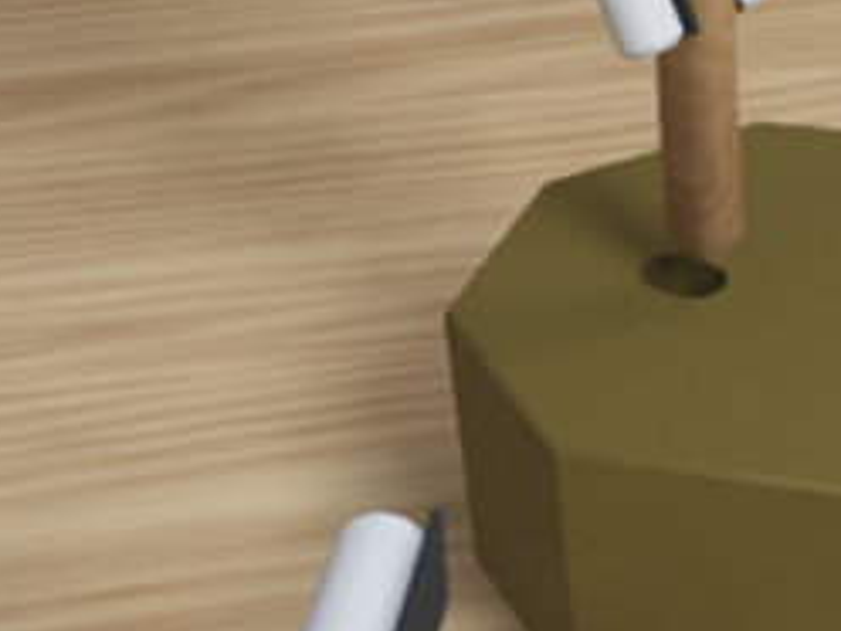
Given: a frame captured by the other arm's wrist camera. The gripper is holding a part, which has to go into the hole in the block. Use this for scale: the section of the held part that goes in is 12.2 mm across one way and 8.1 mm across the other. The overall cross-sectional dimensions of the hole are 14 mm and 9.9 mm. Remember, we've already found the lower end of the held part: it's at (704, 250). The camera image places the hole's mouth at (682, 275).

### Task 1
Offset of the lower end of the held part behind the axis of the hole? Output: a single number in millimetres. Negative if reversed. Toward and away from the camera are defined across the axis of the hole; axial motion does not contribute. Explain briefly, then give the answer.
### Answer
Leading end at (704, 250), hole at (682, 275)
Gap along the axis ≈ 5.8 mm
Pushed straight in, it lands at (706, 285)
Its miss has a component of 11.4 px toward the viewer
Scale that way ≈ 3.64 px/mm
Offset = 11.4 / 3.64 = 3.1 mm
=> -3.1
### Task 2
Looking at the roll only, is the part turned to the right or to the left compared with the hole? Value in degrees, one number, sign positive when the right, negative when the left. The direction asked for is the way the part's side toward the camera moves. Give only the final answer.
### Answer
-4
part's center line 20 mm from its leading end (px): (698, 124)
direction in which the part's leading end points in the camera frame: [0.02, 0.89, 0.46]
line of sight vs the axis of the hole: 59 degrees
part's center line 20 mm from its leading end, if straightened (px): (696, 125)
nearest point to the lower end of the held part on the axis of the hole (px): (680, 241)
